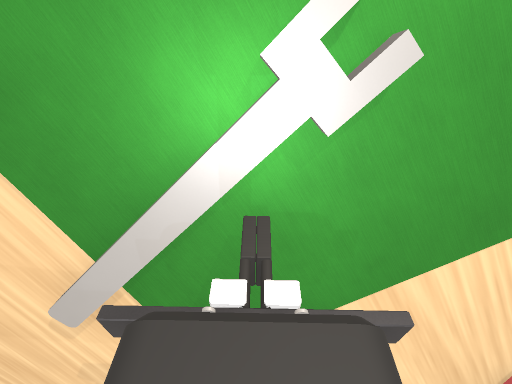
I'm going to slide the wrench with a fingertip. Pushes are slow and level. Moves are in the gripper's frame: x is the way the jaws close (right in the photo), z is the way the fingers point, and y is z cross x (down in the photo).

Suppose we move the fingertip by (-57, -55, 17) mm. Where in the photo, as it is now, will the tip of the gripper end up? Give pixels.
(138, 126)

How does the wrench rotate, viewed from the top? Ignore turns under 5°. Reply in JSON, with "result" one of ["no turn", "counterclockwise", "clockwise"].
{"result": "counterclockwise"}
